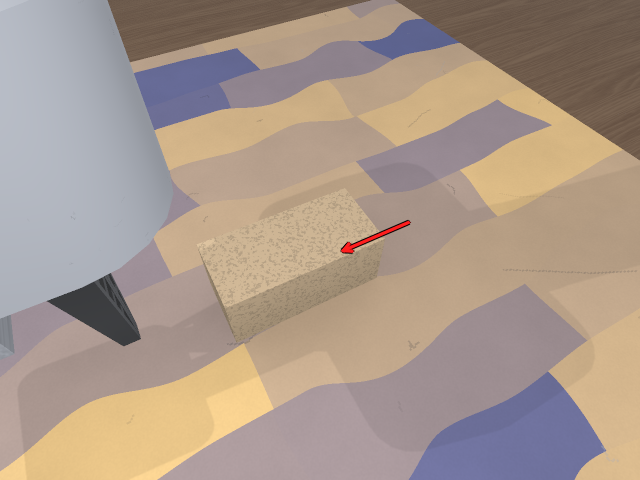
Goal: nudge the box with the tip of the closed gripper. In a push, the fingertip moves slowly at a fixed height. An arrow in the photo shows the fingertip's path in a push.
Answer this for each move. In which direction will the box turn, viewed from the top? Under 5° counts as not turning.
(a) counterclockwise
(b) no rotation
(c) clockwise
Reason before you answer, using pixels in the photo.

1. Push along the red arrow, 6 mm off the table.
Center of mass: (292, 262)
Path: (408, 222) to (343, 250)
The line of the push goes through the center of mass.
That leaves almost no lever to turn it.
Answer: b
